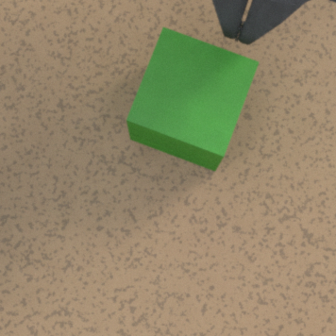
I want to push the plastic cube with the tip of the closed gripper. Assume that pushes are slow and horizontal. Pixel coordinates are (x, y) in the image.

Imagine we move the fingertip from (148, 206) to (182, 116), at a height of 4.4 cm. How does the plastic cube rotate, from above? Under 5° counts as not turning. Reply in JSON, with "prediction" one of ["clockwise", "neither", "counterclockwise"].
{"prediction": "neither"}
